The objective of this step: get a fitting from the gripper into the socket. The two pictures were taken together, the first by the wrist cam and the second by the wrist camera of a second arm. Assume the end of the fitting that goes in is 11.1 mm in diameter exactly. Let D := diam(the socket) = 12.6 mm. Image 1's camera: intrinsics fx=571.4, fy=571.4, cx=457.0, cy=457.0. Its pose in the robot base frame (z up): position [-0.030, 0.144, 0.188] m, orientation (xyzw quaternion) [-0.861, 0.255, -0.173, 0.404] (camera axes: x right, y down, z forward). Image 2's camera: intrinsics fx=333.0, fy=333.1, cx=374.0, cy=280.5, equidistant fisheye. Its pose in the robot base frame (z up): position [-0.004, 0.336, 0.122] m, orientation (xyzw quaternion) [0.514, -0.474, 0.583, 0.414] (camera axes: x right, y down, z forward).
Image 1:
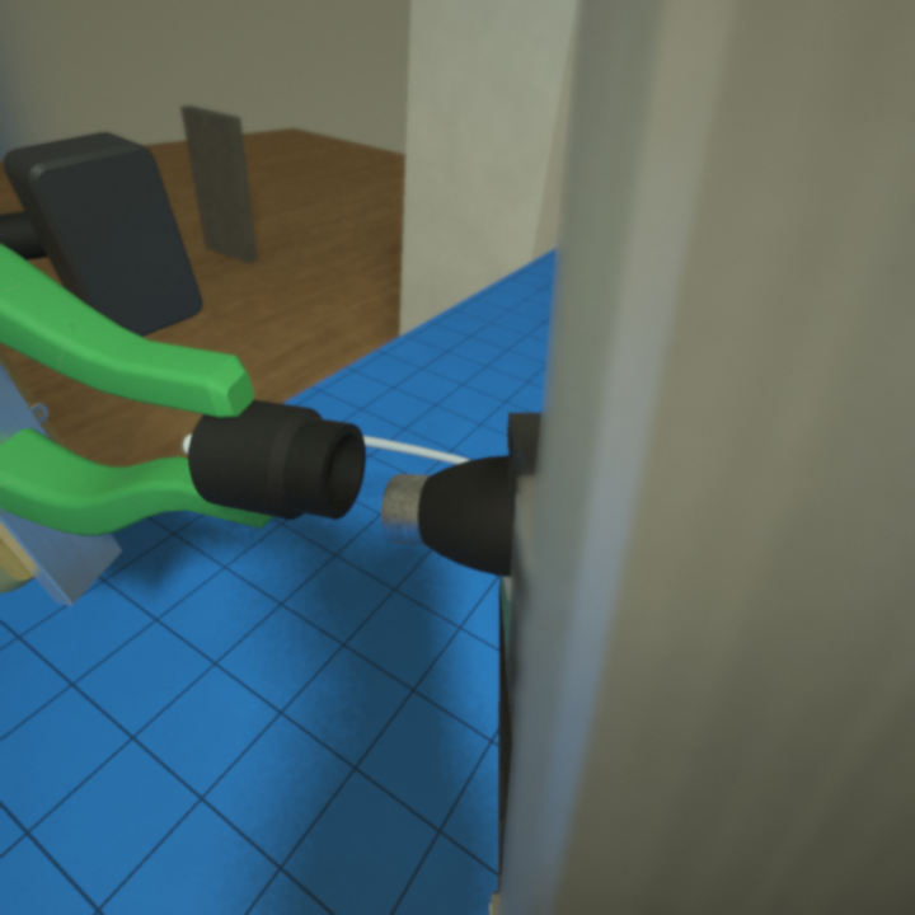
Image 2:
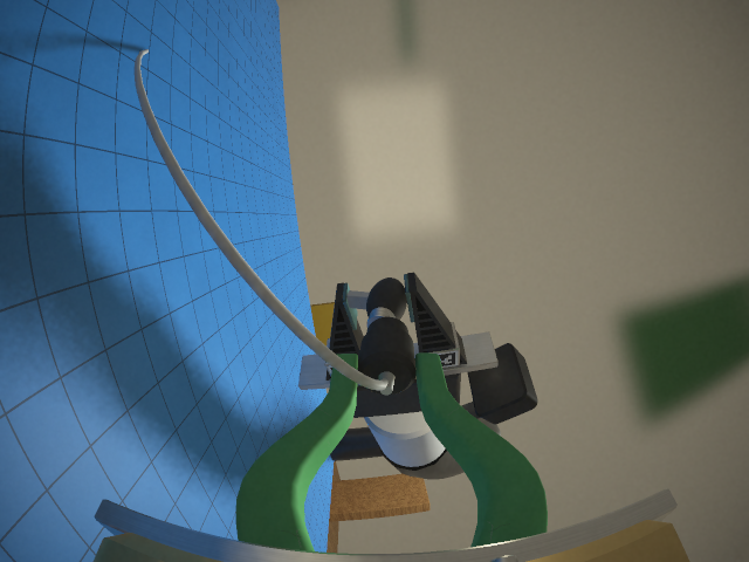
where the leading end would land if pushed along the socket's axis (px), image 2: [378, 340]
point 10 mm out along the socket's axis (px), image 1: [402, 481]
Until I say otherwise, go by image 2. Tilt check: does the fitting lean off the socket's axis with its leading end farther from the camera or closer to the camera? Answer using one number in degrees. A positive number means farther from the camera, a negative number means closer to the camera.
2
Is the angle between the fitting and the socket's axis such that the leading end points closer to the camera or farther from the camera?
farther
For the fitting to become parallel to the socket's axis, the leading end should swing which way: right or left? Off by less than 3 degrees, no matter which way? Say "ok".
right
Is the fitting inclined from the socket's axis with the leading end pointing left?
yes
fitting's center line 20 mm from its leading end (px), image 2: [387, 301]
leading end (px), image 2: [379, 326]
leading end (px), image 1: [395, 508]
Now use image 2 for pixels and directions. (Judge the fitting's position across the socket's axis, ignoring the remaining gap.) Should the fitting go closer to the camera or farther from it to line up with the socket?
Closer
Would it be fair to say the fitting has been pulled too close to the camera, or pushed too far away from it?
pushed
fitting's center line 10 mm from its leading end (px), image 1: [455, 511]
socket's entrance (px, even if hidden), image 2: [387, 334]
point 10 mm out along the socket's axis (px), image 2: [387, 320]
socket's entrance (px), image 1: [345, 471]
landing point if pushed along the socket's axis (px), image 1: [341, 497]
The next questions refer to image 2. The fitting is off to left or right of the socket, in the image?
Left
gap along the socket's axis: 10 mm
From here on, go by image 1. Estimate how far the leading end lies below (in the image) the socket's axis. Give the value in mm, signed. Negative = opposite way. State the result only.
4
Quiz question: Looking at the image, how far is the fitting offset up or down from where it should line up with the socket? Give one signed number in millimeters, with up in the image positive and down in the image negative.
-4 mm
